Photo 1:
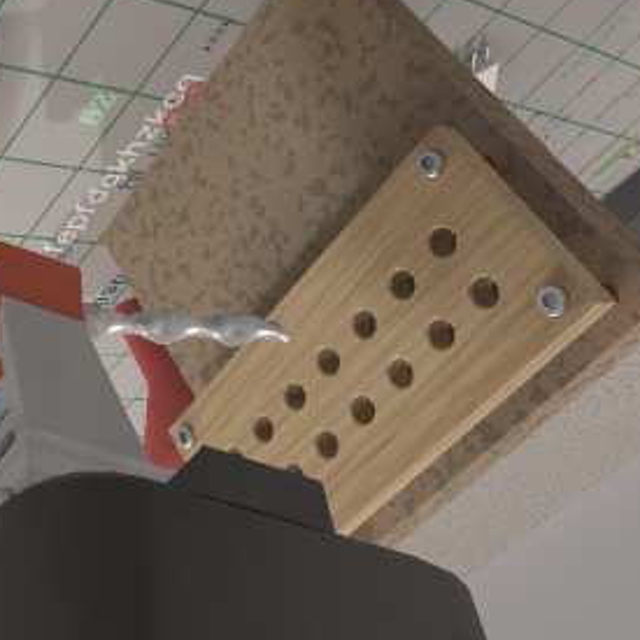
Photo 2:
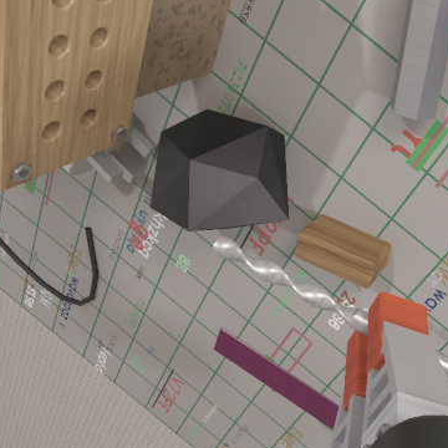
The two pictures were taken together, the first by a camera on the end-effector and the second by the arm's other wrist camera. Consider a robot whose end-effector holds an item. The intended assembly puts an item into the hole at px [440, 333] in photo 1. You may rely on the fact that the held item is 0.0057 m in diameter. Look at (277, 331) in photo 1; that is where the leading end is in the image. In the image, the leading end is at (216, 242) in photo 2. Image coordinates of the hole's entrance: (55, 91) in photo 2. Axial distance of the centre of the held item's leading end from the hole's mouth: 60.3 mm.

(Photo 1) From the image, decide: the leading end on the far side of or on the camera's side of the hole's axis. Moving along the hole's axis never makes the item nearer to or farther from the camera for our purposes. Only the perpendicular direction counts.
camera's side
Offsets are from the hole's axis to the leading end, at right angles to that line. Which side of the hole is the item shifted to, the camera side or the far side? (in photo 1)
The camera side, 9.5 mm.
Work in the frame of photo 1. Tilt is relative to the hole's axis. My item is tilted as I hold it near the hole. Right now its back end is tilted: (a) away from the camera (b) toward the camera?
a
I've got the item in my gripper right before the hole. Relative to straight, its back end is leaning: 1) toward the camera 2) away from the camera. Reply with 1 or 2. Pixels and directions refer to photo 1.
2
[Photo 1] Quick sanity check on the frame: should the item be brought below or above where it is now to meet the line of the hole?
Below
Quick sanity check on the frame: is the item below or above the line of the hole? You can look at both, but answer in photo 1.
Above
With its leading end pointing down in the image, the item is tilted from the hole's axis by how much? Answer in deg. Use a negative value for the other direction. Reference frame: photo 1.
5
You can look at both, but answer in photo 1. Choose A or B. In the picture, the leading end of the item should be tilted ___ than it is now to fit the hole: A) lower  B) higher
B
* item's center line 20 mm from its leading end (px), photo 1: (183, 327)
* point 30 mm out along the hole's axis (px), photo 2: (142, 151)
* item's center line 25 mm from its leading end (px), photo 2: (296, 286)
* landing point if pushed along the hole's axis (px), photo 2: (45, 122)
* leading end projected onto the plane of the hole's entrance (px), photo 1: (479, 314)
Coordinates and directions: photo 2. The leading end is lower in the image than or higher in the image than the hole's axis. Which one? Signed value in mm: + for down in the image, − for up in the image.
8.8
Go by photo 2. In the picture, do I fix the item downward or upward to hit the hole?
Fix it upward in the picture.
